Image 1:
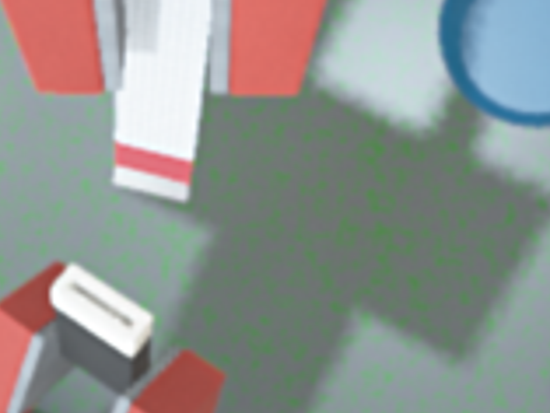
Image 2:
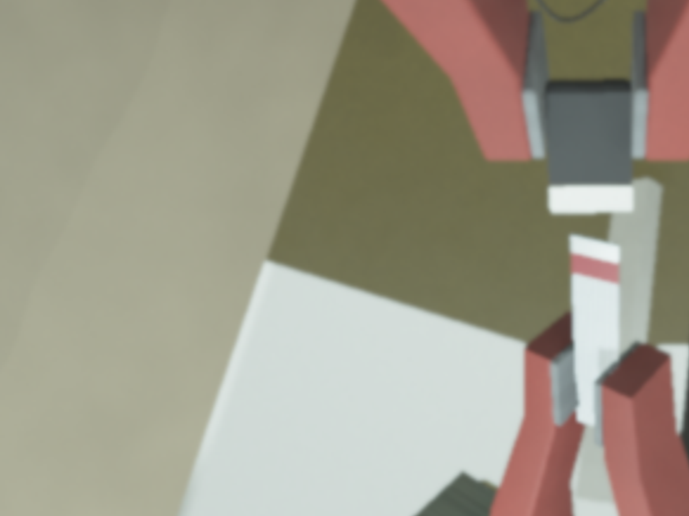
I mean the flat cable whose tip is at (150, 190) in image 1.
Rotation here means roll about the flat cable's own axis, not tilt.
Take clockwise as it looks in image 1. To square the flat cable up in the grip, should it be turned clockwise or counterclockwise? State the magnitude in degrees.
14° counterclockwise
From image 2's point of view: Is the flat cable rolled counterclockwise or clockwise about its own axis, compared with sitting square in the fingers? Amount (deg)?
14° counterclockwise
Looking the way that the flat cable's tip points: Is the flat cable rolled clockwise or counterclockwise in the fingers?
clockwise
